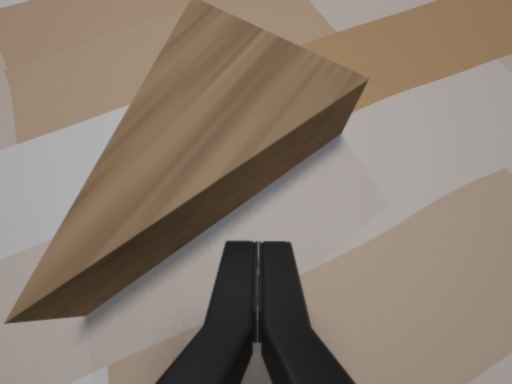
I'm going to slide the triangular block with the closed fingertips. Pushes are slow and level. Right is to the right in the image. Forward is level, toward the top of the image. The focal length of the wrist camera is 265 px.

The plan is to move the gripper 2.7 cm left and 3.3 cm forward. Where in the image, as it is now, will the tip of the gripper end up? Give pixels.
(185, 168)

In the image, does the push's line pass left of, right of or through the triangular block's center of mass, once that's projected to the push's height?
Left of it

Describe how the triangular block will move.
It slides, and turns clockwise by about 30° (seen from above).
